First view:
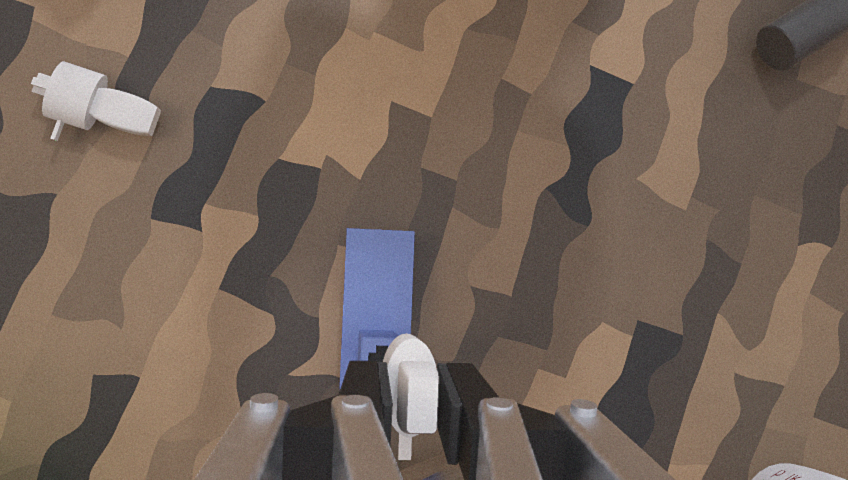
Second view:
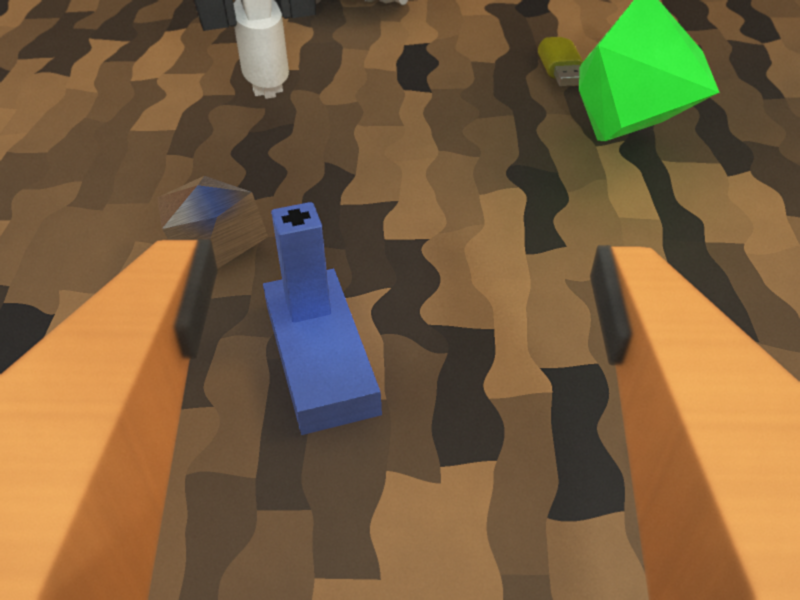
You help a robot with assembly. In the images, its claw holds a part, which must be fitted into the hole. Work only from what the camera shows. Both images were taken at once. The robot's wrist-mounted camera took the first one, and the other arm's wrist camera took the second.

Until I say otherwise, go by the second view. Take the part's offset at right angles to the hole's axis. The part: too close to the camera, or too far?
Too close
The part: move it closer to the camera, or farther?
Farther
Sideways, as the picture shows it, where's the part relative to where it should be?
Too far left
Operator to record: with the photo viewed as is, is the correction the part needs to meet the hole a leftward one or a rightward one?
Rightward
